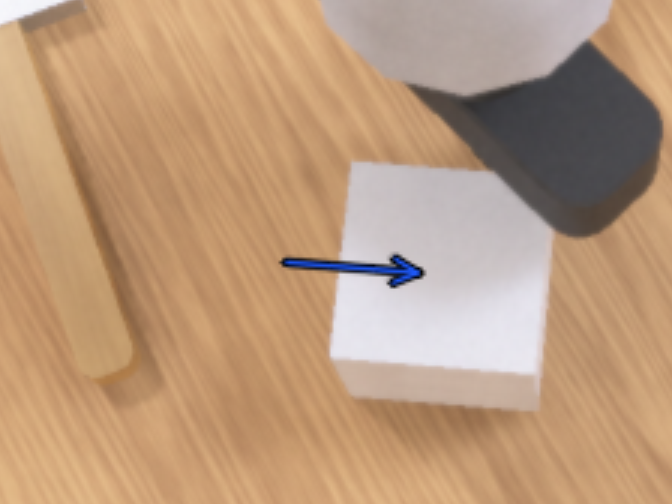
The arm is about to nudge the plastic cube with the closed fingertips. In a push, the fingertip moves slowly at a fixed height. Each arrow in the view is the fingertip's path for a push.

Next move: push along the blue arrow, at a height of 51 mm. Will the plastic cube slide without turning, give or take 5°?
Yes

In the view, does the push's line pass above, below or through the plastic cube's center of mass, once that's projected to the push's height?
Through it

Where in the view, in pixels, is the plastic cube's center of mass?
[447, 290]

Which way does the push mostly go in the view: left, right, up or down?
right

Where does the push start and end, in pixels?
From [285, 262] to [417, 272]
